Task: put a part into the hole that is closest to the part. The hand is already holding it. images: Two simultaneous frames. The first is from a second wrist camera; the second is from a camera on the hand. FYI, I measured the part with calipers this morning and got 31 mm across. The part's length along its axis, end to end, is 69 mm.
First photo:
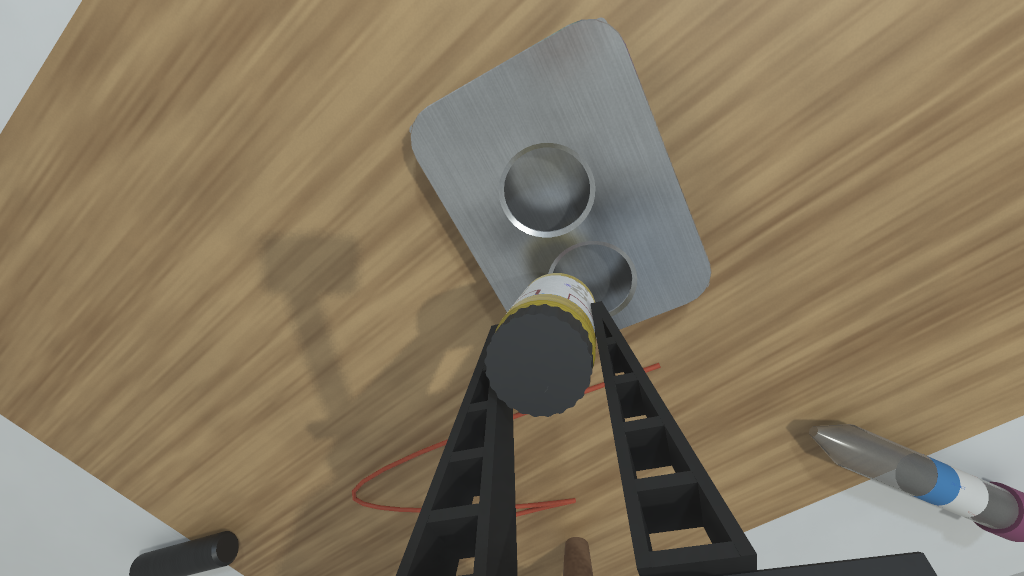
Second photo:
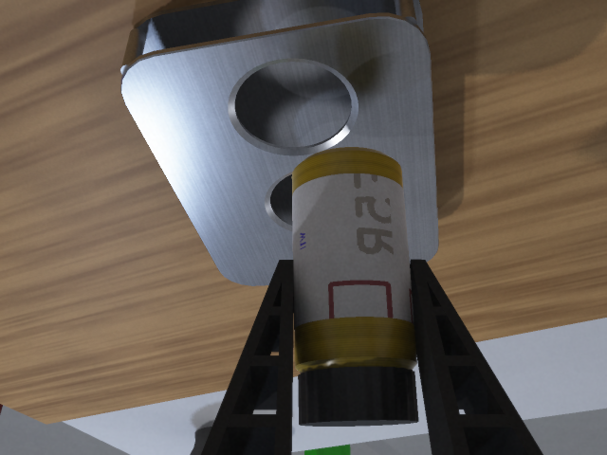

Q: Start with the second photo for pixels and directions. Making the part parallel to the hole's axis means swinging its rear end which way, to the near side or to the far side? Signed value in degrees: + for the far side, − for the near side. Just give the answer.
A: -17
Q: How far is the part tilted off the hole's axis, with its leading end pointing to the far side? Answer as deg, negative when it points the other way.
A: -17
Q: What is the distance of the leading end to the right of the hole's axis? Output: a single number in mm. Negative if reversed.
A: +14.9
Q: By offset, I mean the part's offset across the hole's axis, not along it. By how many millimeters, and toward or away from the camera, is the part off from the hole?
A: 2.6 mm away from the camera.
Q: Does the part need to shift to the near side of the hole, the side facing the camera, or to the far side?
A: near
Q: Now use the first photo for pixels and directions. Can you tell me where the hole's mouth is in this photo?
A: (591, 282)
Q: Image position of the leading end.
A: (557, 309)
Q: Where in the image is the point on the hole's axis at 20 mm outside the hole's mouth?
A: (595, 304)
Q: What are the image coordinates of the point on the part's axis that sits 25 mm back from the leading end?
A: (552, 325)
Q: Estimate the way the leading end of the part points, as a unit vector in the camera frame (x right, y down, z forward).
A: [0.17, -0.18, 0.97]
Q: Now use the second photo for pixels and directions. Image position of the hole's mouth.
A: (293, 111)
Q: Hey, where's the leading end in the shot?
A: (346, 168)
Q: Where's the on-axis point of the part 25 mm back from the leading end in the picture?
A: (350, 252)
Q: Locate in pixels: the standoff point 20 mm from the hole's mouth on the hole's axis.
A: (293, 159)
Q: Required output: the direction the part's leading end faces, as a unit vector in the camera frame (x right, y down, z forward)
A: [-0.02, -0.94, 0.34]
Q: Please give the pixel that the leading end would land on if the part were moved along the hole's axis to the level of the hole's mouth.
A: (342, 115)
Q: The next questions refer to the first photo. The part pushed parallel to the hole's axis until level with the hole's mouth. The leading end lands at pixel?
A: (557, 286)
